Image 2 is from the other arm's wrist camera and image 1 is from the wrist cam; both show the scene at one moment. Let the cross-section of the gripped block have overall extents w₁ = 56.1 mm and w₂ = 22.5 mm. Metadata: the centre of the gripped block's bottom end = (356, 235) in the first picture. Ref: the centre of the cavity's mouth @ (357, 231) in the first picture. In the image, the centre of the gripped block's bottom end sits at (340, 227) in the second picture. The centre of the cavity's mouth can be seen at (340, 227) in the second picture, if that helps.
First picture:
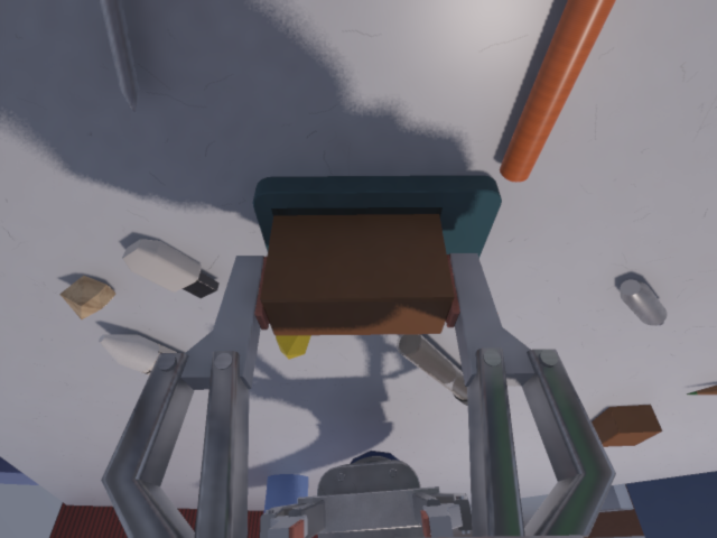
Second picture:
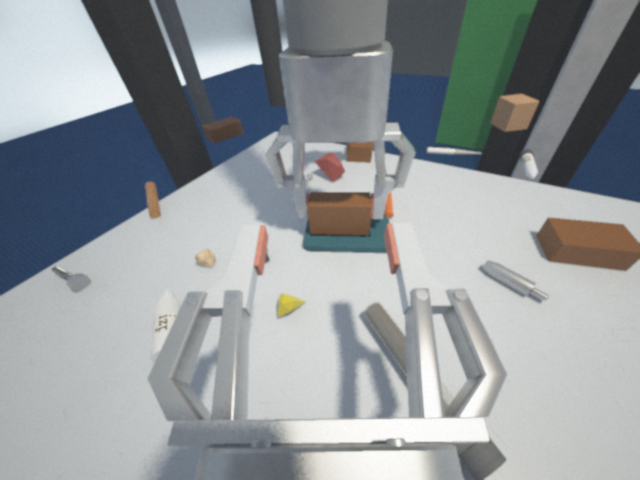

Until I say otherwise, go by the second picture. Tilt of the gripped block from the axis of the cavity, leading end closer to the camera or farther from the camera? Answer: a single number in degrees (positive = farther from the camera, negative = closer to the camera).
0
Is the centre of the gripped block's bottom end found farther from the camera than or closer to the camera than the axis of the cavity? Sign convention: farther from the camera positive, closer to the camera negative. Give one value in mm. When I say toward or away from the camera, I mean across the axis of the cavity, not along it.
-0.5
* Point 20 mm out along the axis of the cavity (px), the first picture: (357, 276)
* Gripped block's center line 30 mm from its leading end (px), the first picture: (357, 306)
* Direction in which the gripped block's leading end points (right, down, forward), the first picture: [-0.01, -0.80, 0.59]
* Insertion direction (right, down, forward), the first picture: [-0.01, -0.81, 0.59]
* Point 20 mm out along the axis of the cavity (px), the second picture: (340, 212)
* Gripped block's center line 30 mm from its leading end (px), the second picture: (339, 202)
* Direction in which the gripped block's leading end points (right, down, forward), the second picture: [0.05, 0.74, 0.67]
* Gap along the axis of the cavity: 1.2 mm
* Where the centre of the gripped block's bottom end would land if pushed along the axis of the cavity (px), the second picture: (340, 228)
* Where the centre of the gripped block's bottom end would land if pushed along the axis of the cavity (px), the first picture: (356, 232)
